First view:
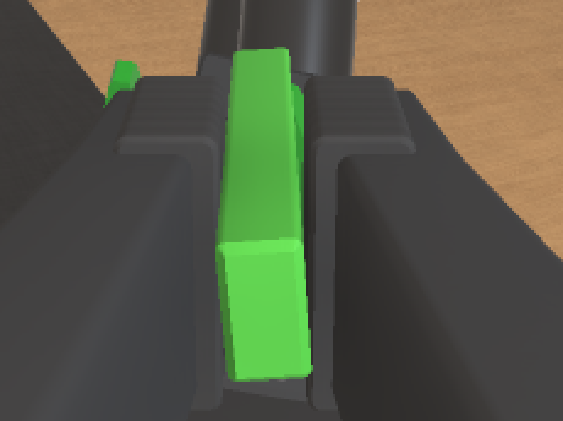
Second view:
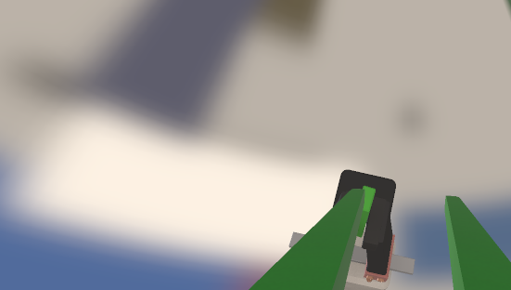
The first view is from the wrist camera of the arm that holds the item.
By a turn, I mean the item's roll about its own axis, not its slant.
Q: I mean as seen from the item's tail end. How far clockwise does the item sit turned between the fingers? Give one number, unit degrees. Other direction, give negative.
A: -4.4
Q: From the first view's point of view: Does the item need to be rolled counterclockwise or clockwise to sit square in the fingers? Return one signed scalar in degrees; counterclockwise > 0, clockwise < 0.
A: -4.4
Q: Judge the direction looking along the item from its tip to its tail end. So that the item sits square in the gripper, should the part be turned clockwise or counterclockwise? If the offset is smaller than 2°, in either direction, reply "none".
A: counterclockwise
